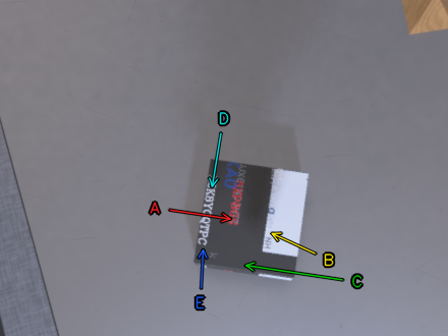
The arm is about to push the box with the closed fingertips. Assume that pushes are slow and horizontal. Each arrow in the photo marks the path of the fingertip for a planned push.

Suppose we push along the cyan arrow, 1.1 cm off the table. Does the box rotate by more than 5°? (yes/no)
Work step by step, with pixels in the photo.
The push goes from [221, 133] to [212, 186].
In the photo, it goes mostly down.
The center of mass is at [251, 221].
The push's line passes left of the center of mass.
Pushing down, left of the center of mass, turns it counterclockwise.
Answer: yes
